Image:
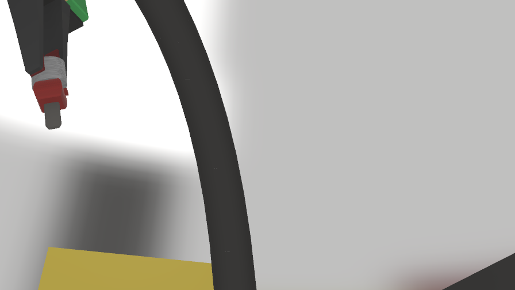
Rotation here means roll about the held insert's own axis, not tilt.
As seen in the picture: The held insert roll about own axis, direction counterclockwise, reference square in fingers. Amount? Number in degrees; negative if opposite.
-24.8
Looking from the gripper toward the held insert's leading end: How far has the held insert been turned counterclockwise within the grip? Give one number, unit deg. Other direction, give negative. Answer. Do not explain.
+24.8
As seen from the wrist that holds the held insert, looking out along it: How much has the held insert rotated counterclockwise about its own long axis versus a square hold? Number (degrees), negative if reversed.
+24.8
